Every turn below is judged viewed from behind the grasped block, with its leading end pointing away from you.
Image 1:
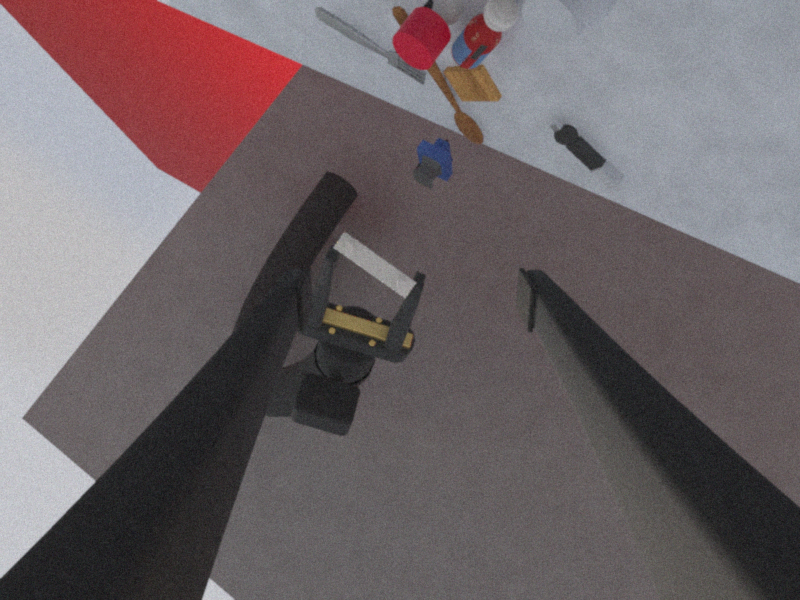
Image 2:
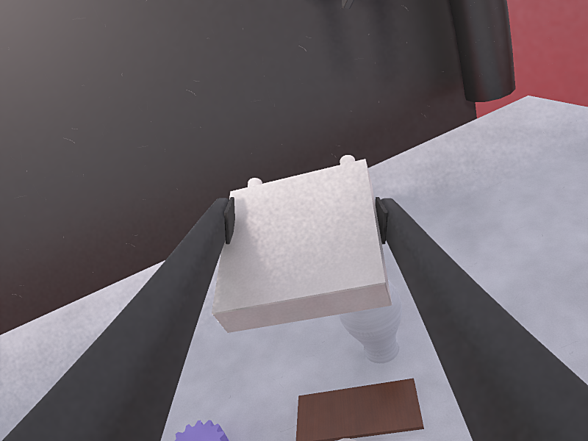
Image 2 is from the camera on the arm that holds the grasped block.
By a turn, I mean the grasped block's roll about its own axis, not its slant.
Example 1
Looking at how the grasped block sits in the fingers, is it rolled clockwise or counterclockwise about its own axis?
Counterclockwise

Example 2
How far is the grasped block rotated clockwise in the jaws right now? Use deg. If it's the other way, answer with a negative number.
-18
